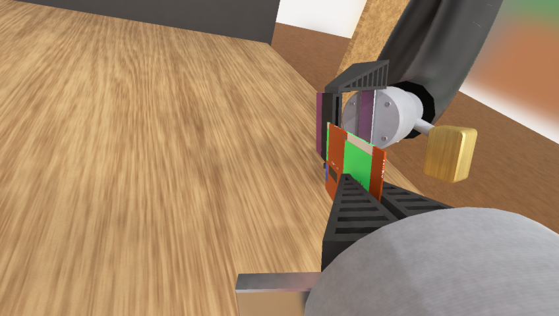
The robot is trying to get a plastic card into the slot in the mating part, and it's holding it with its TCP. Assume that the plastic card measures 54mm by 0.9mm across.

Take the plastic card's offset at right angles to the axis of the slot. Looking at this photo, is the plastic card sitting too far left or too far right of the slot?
It's sitting too far left.
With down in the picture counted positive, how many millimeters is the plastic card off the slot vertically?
17.4 mm
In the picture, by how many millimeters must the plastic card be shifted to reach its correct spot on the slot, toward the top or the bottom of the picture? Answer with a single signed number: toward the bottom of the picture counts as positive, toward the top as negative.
-17.4 mm
